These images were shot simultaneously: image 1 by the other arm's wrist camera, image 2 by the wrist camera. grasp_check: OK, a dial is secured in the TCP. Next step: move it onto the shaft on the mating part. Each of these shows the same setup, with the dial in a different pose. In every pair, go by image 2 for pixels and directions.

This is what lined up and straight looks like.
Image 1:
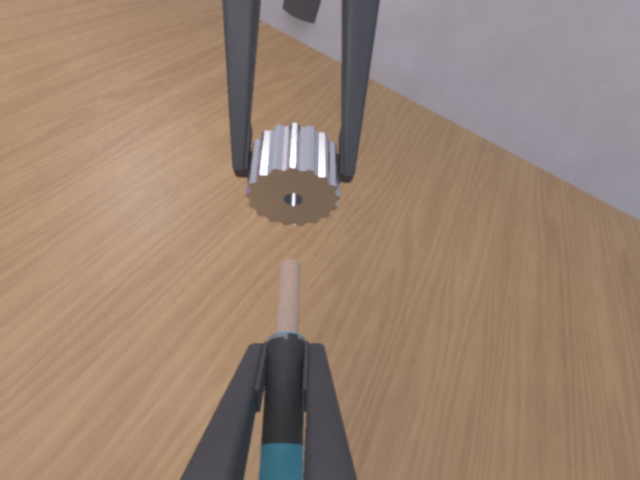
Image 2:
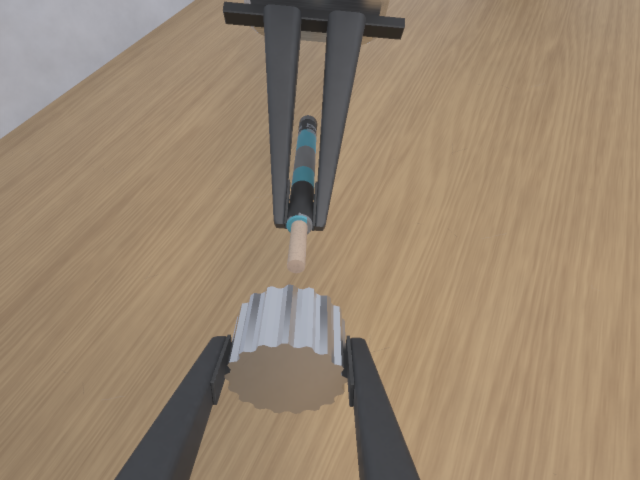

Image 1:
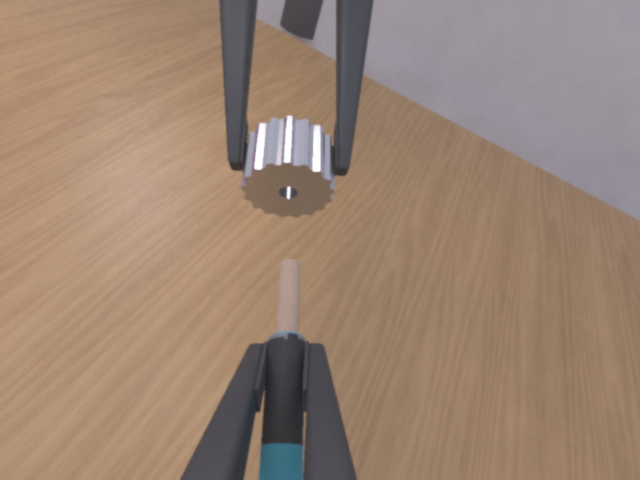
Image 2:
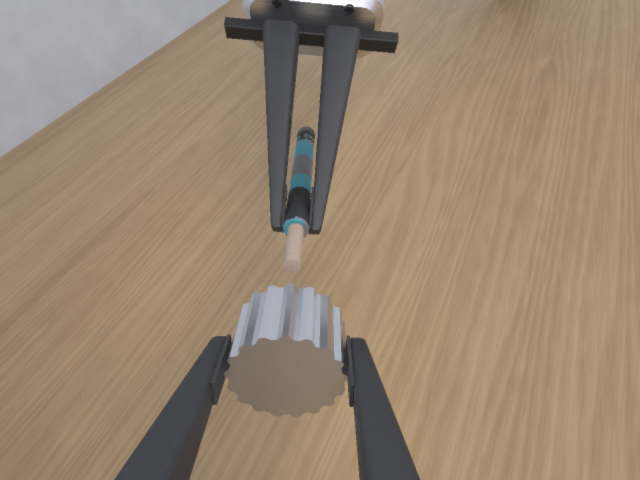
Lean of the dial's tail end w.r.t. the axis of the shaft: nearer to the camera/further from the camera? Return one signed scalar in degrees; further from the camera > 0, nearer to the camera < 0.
-3.0
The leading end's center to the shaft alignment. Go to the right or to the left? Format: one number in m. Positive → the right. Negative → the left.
-0.0018
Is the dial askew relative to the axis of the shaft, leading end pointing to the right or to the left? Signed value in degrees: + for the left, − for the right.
-0.5
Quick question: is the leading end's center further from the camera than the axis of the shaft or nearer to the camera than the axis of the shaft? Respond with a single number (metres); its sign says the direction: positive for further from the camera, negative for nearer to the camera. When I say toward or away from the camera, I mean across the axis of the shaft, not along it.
-0.0004

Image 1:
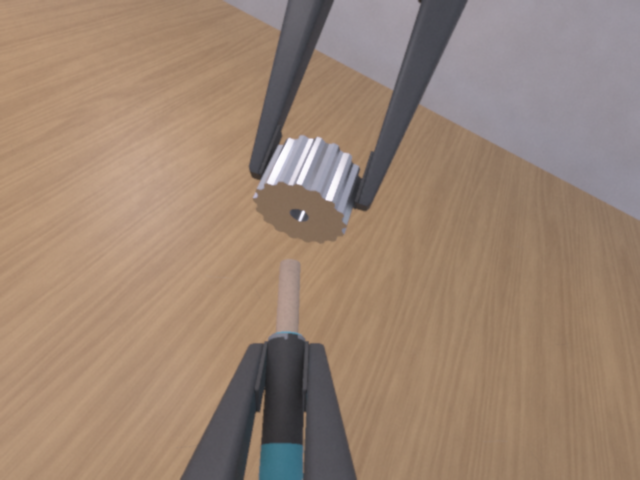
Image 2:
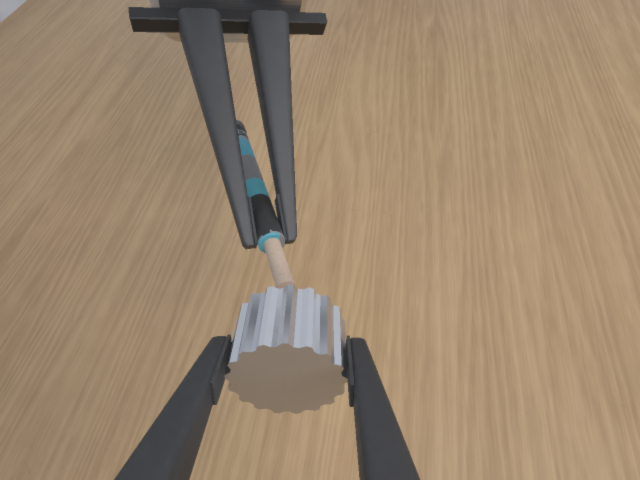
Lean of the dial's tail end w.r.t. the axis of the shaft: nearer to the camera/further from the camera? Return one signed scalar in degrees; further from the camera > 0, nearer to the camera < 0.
-5.0
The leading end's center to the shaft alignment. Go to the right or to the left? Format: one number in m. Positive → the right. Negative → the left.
0.0018
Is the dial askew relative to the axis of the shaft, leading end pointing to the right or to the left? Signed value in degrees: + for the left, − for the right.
-16.7
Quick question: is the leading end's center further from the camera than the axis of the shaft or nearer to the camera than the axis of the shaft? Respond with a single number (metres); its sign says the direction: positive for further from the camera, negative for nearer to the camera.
-0.0031

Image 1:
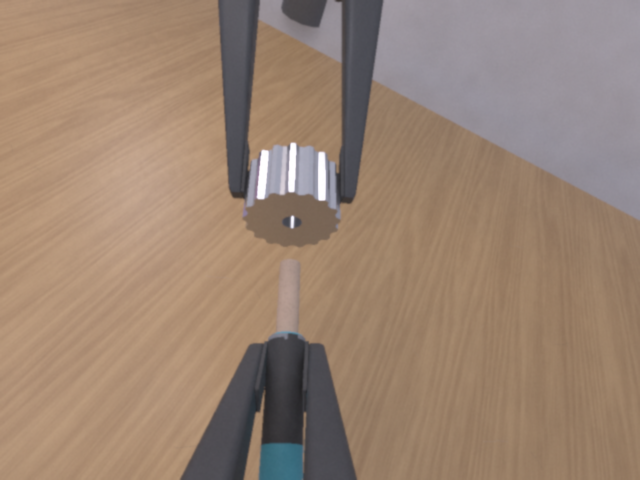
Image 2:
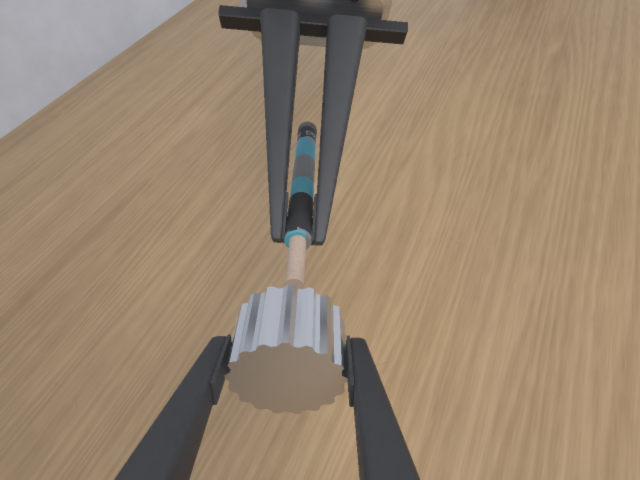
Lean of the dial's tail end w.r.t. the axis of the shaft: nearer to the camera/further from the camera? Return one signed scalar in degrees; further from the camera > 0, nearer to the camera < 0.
-0.4
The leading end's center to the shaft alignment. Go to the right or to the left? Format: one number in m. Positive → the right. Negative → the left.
-0.0001
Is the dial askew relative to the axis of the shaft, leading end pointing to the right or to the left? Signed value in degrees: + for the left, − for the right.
0.1
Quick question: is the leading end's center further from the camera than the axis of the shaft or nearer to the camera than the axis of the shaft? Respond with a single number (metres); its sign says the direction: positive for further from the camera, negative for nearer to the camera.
0.0000
